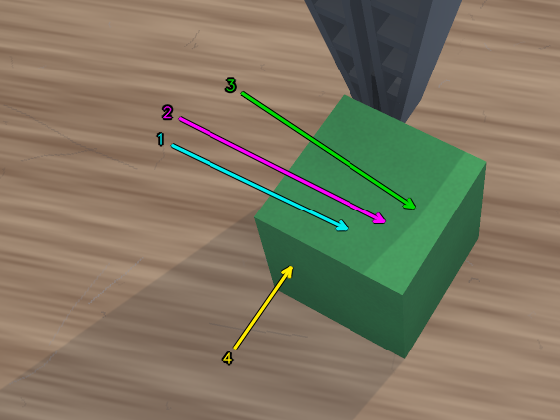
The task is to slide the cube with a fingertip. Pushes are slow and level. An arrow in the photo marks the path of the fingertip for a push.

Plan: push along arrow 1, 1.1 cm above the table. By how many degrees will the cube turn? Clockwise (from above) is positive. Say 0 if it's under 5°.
0
